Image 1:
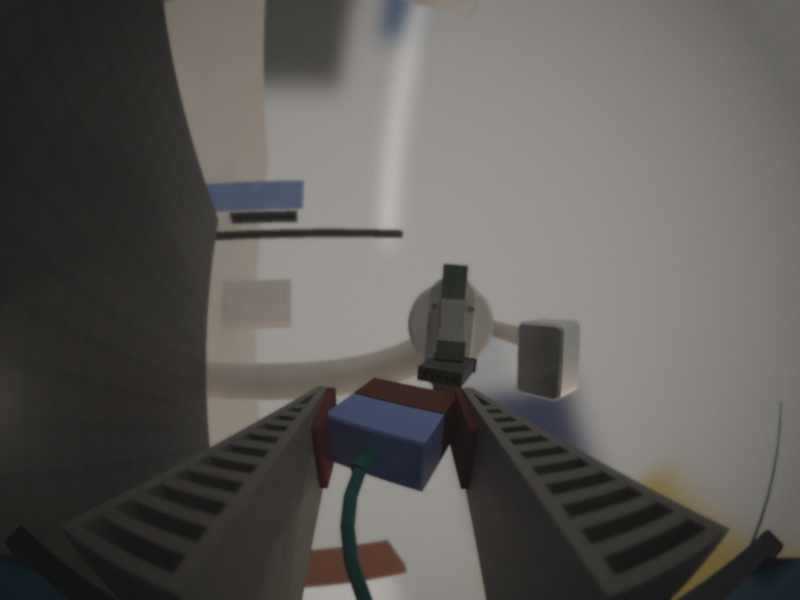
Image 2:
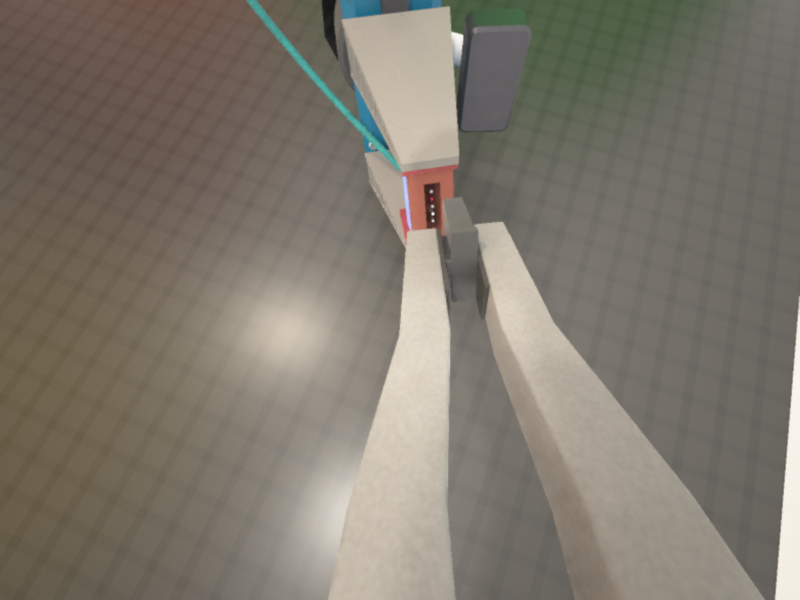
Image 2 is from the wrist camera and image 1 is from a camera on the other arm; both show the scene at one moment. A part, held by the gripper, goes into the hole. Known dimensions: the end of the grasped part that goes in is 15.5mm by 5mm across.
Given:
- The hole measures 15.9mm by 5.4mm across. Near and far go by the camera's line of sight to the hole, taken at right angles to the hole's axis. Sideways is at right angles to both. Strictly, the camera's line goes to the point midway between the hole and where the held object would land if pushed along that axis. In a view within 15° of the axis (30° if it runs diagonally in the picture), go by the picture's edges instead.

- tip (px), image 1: [439, 376]
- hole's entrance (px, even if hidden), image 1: [413, 407]
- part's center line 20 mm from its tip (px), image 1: [453, 364]
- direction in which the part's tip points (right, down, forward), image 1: [-0.39, 0.02, -0.92]
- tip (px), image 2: [452, 225]
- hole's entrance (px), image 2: [433, 207]
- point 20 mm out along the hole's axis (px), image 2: [447, 228]
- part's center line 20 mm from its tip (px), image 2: [461, 259]
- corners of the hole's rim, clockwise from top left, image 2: [423, 184], [440, 182], [442, 229], [426, 231]
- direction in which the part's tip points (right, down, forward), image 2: [0.03, -0.59, 0.81]
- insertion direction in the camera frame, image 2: [-0.12, -0.55, 0.83]
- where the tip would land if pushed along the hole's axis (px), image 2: [437, 204]
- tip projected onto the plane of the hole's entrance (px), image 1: [416, 404]

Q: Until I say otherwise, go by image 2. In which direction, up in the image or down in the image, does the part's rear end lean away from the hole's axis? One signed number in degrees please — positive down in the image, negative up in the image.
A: 3

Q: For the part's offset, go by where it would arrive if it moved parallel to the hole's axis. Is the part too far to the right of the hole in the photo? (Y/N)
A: Y

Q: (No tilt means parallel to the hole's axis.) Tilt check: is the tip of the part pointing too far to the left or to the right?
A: right

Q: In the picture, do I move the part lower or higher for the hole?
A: Move it lower in the picture.

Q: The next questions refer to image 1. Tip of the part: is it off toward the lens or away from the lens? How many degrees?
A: Toward the lens, 8°

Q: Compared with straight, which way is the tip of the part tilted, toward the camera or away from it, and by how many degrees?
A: Toward the camera, 8°
